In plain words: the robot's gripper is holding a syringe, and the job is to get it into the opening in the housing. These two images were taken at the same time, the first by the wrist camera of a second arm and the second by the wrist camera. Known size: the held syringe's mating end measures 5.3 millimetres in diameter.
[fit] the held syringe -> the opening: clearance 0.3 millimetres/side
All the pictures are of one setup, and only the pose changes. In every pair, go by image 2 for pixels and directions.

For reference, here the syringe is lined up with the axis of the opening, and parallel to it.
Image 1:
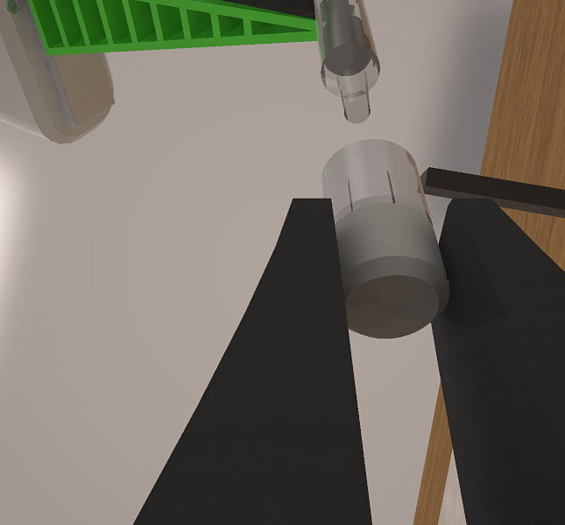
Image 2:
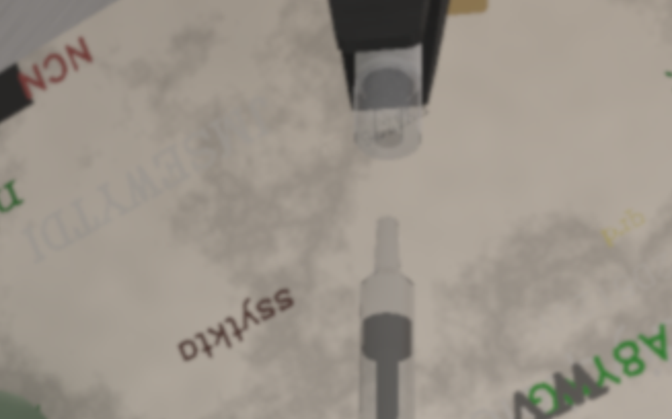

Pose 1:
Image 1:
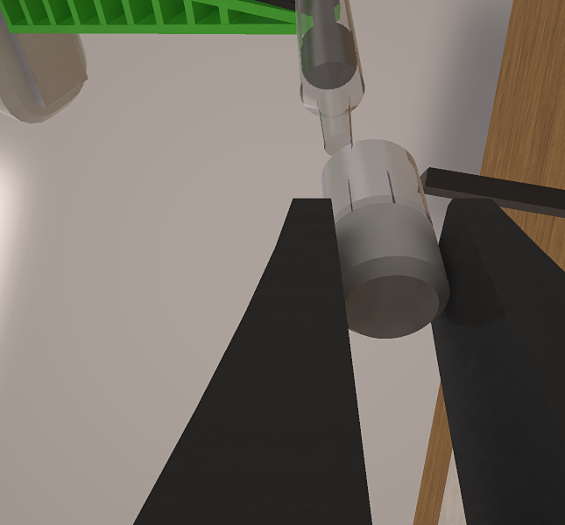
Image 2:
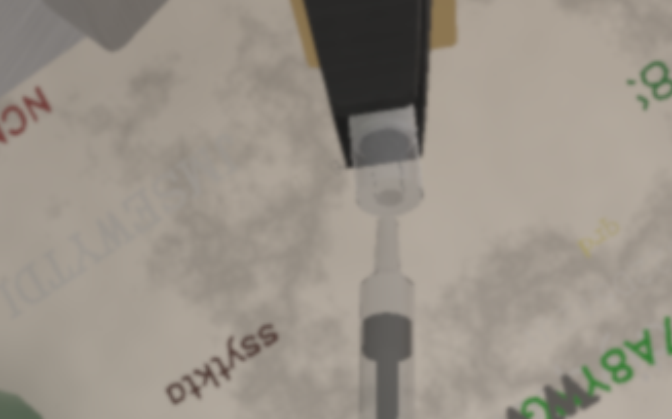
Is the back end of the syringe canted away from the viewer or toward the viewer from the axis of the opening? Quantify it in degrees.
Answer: 0°
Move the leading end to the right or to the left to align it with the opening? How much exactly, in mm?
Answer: right, 1 mm
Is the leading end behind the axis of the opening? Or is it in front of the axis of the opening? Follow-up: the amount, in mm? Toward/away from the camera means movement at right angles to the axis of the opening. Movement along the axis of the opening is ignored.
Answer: in front, 4 mm

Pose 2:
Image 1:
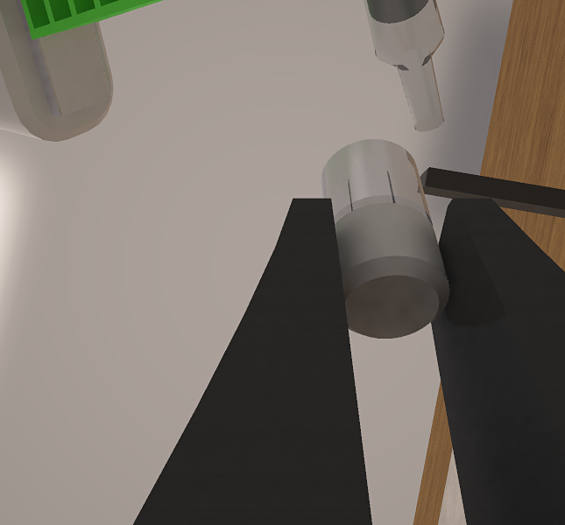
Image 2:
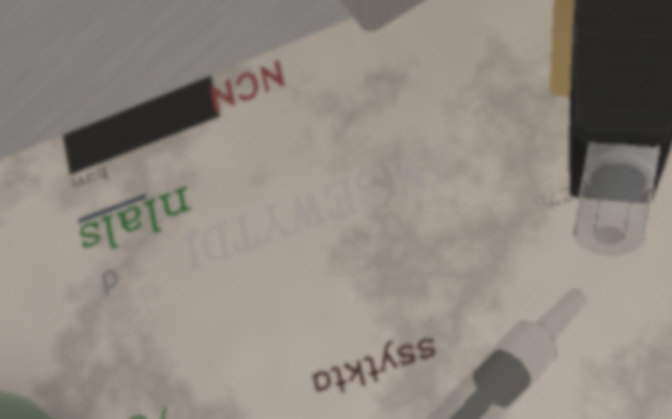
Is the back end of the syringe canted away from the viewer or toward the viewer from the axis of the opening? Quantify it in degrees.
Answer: toward, 9°
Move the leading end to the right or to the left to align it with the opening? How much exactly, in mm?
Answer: right, 4 mm
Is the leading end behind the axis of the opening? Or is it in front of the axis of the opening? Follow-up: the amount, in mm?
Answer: behind, 9 mm

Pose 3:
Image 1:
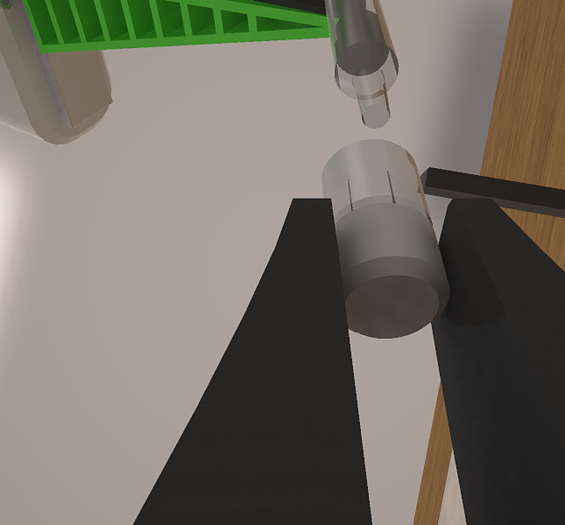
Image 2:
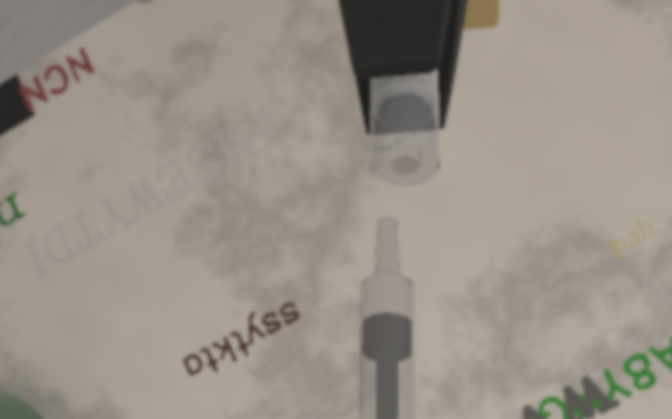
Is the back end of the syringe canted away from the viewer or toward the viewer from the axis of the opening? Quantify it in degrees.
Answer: 0°
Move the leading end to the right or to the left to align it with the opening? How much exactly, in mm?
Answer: right, 4 mm
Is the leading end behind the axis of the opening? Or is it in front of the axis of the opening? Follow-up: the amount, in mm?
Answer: behind, 2 mm
